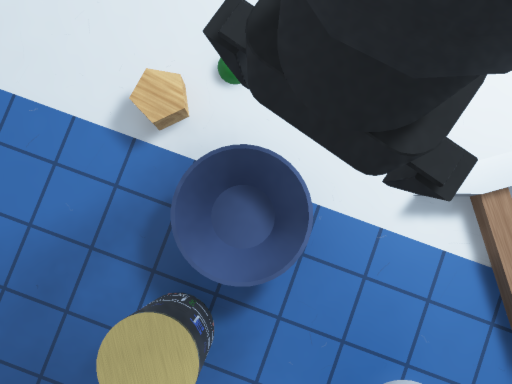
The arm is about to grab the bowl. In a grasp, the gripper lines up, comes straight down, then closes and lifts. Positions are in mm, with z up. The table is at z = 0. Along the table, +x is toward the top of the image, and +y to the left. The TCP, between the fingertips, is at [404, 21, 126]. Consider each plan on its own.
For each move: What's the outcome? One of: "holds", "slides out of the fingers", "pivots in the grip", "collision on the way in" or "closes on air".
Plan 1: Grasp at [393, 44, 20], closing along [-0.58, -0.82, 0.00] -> slides out of the fingers
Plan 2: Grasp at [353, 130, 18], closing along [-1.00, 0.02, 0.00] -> collision on the way in
